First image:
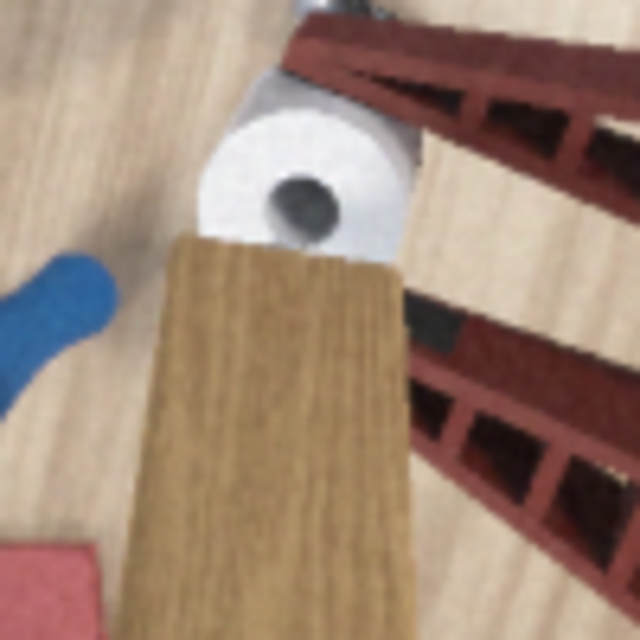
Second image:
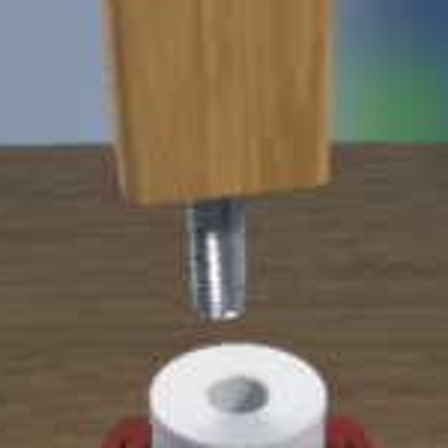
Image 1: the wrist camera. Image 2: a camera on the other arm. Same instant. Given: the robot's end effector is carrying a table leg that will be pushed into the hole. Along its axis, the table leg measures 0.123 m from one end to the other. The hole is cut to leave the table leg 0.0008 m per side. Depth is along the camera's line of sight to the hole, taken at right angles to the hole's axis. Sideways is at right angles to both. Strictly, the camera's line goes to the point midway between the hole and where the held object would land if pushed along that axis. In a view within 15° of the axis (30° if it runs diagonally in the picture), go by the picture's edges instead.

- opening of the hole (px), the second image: [238, 393]
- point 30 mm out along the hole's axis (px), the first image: [263, 310]

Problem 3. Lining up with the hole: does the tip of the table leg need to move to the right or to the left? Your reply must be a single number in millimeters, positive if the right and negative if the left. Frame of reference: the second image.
2.1

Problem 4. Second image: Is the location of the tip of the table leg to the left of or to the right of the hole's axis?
left
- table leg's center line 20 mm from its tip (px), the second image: [214, 154]
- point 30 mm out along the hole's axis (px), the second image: [239, 162]
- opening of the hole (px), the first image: [301, 212]
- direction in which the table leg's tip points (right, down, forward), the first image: [0.01, -0.40, 0.92]
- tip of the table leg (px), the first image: [276, 268]
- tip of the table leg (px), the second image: [219, 304]

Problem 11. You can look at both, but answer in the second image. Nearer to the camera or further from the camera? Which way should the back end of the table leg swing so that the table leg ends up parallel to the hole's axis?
further
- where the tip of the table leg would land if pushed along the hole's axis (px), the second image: [220, 391]
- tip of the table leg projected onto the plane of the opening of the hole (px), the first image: [291, 231]
